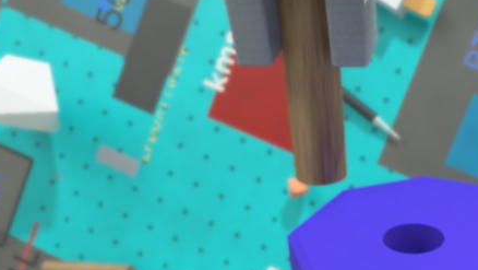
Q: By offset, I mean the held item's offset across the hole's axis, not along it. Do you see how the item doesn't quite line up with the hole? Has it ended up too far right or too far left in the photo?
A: It's ended up too far left.
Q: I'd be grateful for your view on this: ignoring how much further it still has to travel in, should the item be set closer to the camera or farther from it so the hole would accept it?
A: closer
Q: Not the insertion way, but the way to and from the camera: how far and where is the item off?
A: 28 mm too far from the camera
